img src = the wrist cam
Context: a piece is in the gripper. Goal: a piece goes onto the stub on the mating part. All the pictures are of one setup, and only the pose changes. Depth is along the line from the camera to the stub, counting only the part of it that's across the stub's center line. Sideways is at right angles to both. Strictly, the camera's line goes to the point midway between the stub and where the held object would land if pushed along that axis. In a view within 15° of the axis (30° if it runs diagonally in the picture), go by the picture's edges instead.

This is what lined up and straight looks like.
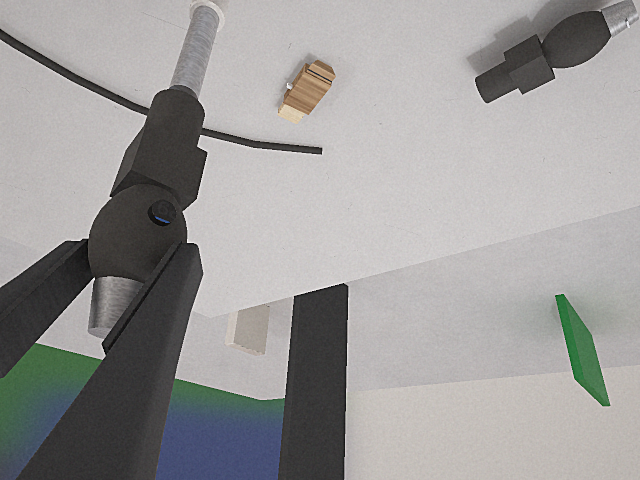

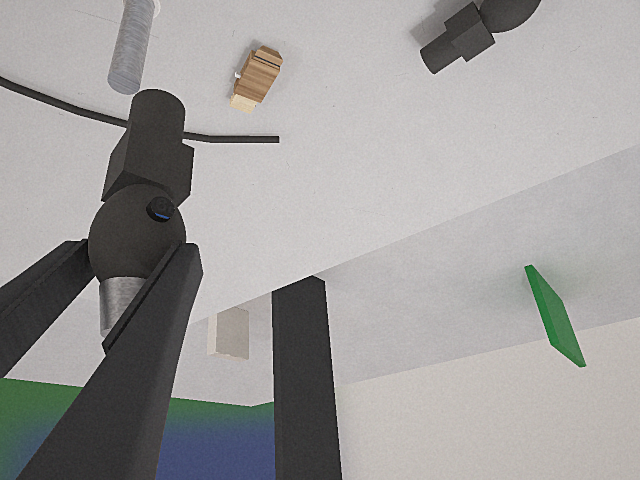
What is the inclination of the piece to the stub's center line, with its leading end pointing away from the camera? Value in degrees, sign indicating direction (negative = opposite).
0.0

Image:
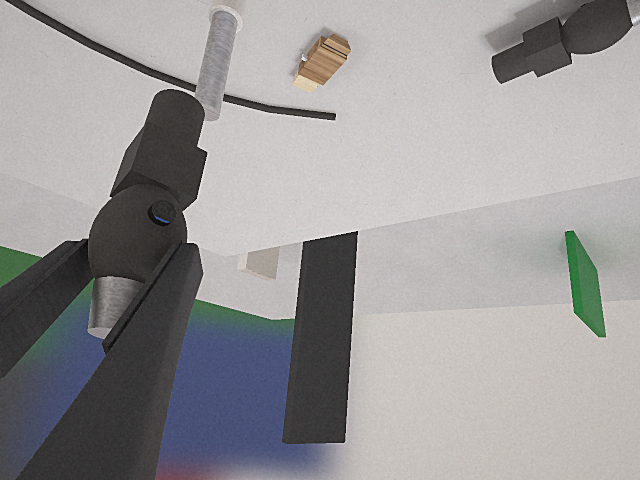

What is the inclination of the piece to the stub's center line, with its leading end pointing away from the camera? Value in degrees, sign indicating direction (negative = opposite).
9.8

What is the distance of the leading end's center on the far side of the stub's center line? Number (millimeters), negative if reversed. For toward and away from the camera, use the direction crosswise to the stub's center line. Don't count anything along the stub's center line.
-9.2

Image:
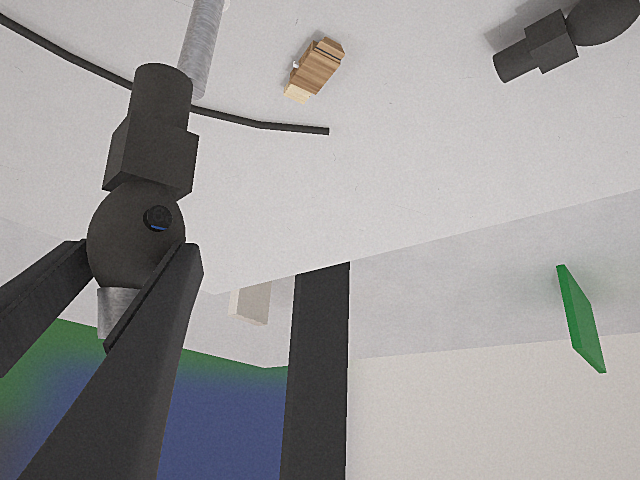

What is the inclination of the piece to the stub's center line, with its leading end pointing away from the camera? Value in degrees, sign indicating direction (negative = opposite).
-8.4

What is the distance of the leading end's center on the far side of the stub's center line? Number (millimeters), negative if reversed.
-1.6

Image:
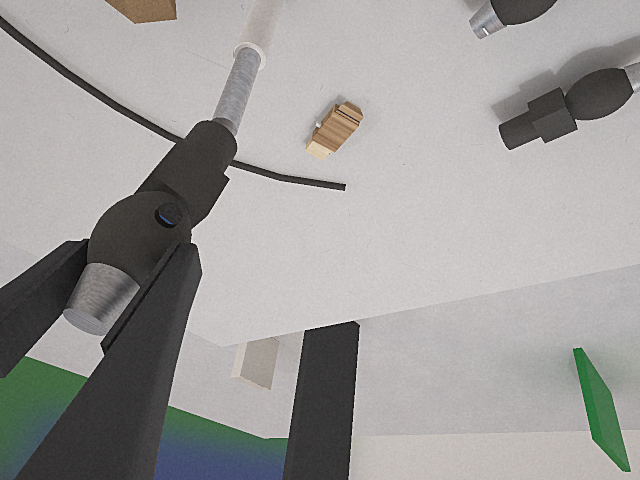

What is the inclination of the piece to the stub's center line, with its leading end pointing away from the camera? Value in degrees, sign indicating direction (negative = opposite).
4.8

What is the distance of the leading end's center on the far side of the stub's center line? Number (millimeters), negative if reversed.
0.9

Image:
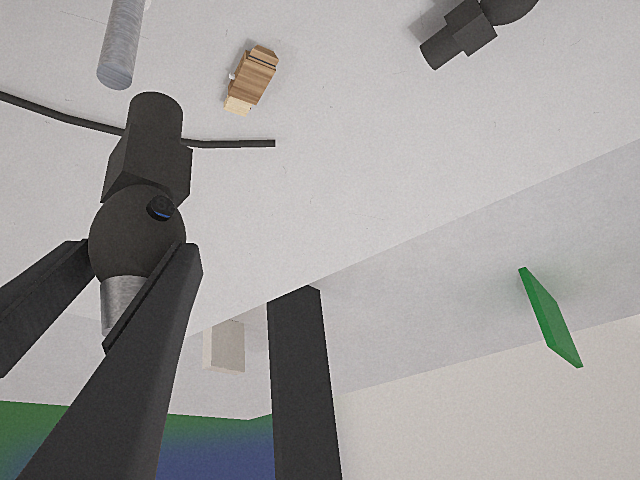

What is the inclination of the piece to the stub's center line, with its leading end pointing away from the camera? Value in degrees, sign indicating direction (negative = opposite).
-0.4

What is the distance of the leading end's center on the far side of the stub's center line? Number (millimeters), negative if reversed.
9.3

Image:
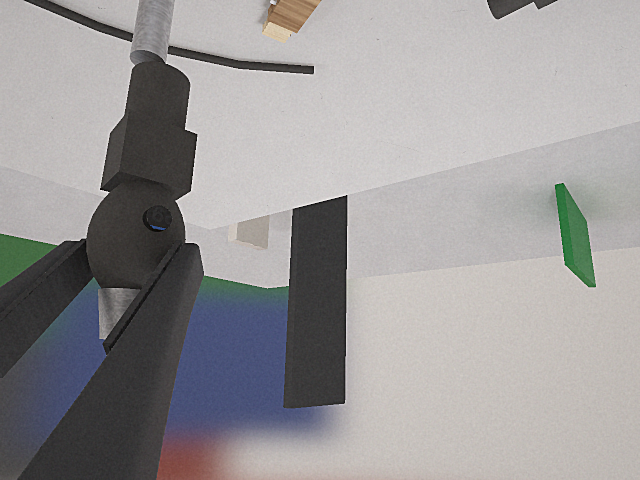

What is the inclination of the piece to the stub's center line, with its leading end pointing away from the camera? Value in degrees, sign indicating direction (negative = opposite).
0.0

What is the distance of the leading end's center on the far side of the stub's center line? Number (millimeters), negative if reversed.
2.2

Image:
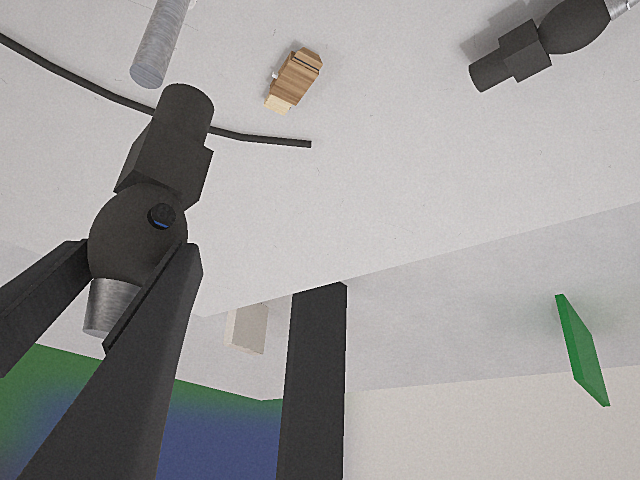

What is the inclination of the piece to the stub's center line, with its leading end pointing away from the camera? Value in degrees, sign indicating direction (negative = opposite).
-4.9

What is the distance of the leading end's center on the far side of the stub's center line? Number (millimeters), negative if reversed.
1.4
